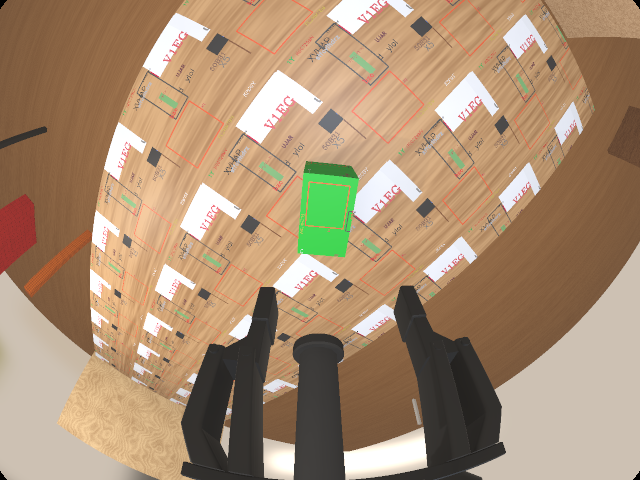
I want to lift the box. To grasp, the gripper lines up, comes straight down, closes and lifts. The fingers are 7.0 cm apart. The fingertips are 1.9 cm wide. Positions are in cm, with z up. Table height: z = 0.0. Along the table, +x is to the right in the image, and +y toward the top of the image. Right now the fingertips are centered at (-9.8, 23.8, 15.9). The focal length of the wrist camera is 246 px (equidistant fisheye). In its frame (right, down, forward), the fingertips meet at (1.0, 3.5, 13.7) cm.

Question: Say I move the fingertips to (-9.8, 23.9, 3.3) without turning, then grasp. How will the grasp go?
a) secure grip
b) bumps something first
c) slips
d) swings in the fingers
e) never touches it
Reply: a

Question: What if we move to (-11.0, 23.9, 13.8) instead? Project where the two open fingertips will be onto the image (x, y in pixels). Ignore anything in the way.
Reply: (261, 277) and (370, 277)

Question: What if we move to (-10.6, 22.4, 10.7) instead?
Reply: (277, 268) and (366, 268)
